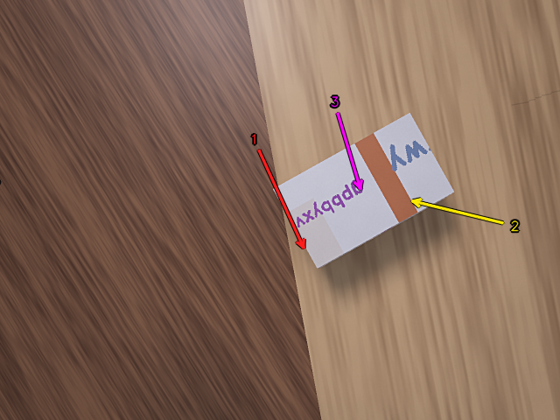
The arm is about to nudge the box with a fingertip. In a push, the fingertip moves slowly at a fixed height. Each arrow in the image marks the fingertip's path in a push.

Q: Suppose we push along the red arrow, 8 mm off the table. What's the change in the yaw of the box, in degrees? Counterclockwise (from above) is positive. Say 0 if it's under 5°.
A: 38
